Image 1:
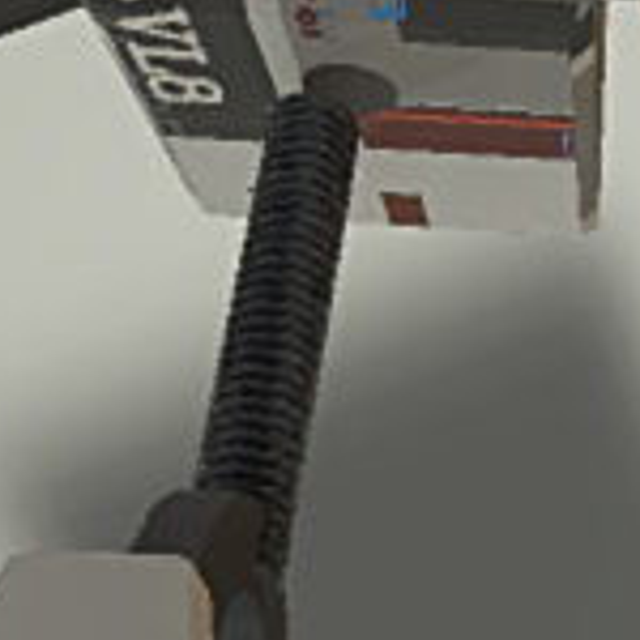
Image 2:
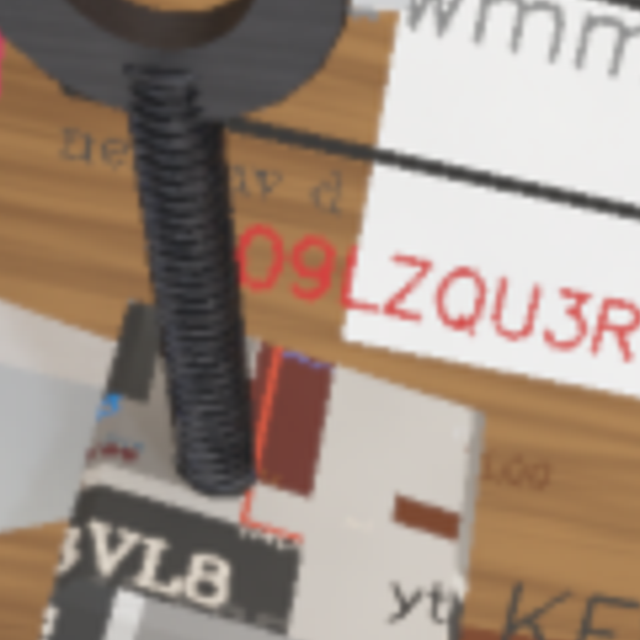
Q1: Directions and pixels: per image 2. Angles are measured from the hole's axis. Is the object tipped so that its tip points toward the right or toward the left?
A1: Its tip points toward the right.
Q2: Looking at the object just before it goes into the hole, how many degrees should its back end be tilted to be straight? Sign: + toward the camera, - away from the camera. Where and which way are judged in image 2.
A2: -2.3°
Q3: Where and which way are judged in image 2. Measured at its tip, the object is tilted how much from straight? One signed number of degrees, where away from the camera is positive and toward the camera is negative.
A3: +2.3°
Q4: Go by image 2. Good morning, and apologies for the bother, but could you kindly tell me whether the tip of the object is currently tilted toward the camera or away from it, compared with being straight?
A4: Away
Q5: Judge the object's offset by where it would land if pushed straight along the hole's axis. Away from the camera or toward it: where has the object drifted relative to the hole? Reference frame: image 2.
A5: Toward it
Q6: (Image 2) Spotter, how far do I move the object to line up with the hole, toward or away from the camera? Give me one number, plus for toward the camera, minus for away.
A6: -2.0 mm
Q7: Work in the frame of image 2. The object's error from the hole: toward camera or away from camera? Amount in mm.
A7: Toward camera, 2.0 mm.
